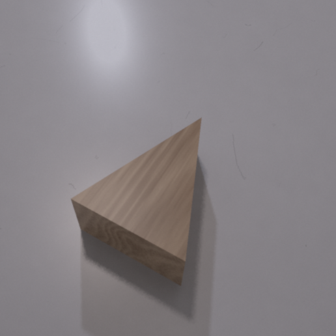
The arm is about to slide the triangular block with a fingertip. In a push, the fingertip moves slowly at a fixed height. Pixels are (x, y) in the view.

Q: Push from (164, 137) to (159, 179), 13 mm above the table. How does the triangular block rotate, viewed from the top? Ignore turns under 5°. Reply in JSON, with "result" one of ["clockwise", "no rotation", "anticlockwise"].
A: {"result": "clockwise"}
